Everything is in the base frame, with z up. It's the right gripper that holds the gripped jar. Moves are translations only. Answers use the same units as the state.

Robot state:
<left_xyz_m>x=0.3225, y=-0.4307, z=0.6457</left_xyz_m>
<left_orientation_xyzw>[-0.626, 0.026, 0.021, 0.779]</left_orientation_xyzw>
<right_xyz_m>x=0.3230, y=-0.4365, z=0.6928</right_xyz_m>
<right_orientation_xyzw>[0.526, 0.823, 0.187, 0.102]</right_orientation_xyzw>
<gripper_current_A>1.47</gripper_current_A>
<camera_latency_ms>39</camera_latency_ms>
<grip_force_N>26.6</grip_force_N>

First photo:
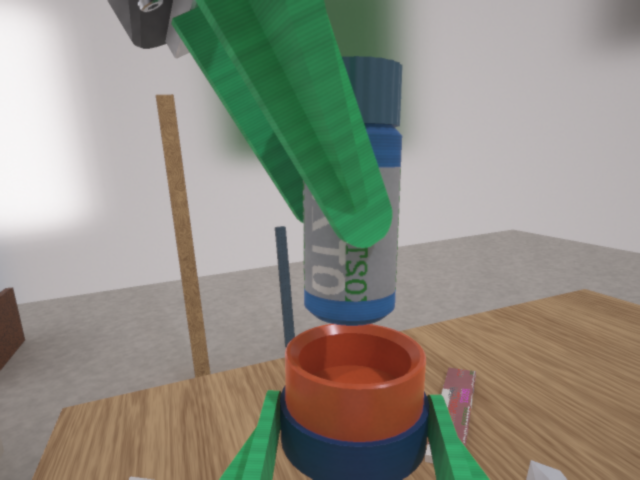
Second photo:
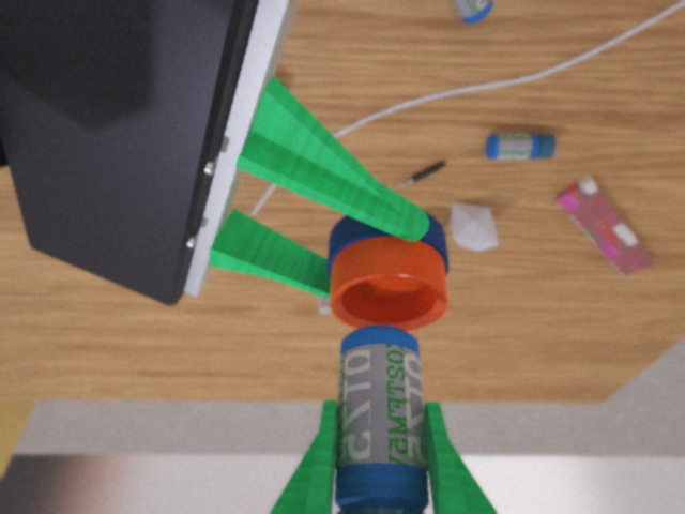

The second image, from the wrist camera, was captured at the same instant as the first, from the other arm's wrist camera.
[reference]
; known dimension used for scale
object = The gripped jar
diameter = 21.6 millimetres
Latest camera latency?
39 ms
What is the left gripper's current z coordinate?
0.6457 m
